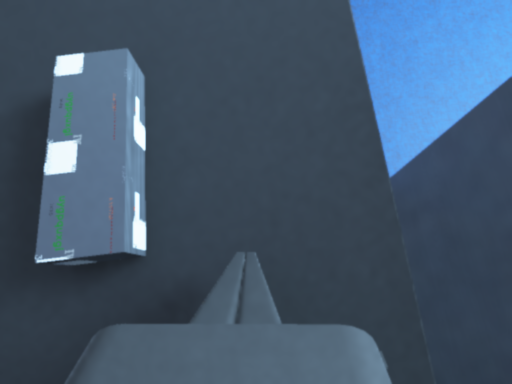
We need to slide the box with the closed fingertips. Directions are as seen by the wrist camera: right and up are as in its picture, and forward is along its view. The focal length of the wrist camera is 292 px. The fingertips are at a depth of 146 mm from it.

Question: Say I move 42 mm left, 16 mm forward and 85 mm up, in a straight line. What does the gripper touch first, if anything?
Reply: Nothing
